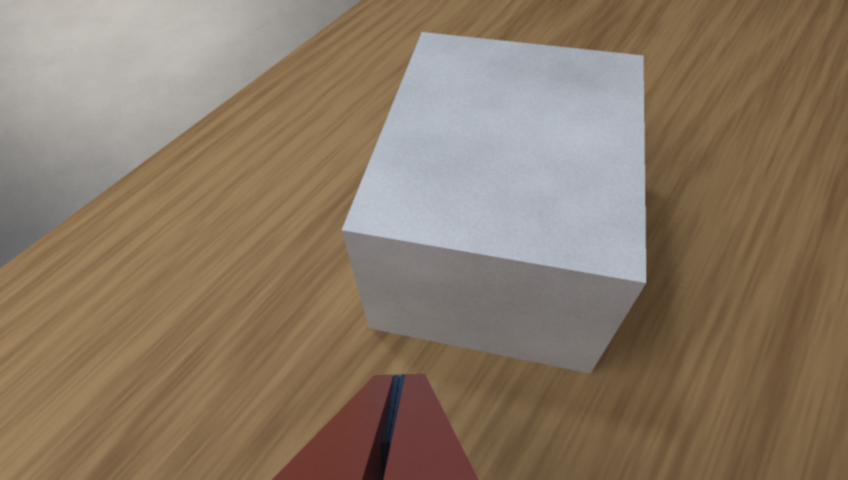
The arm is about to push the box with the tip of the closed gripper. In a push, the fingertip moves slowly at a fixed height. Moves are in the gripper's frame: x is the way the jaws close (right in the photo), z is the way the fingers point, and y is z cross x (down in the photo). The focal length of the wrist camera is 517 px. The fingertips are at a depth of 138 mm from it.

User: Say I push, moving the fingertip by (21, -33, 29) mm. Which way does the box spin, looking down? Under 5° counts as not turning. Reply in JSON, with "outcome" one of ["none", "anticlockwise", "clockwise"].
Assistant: {"outcome": "none"}

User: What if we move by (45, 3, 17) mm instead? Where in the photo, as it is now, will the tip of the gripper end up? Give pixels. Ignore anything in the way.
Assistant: (553, 372)

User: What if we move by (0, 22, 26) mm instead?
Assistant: (408, 425)
